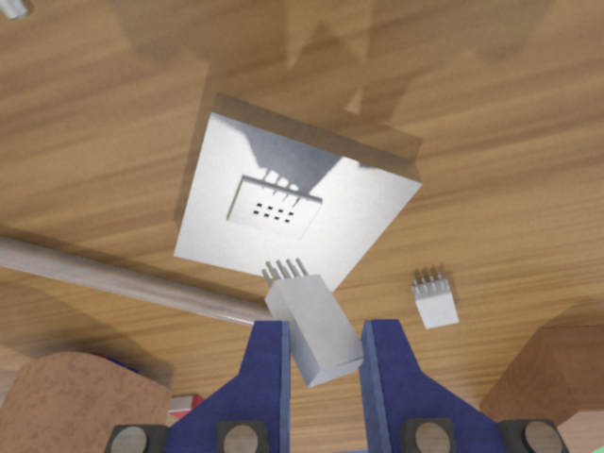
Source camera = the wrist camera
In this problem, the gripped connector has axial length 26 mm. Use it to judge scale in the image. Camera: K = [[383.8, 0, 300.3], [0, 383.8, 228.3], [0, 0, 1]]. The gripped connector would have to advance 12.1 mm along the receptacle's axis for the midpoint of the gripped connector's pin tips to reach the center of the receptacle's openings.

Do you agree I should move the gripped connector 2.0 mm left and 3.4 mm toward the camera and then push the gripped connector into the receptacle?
No. Tilt the gripped connector's rear end 26 deg left, pivoting on its tip. Roll it 2 deg counterclockwise, as seen from its rear end. Then make that move, and guide it straight in.

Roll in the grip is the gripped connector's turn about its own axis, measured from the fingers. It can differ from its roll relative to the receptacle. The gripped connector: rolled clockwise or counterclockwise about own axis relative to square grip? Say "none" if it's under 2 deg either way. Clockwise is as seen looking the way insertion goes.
clockwise
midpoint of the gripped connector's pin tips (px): (280, 264)
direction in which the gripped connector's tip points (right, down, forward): [-0.44, -0.70, 0.57]
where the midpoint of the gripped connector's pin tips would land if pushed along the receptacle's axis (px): (281, 223)
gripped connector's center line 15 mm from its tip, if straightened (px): (278, 327)
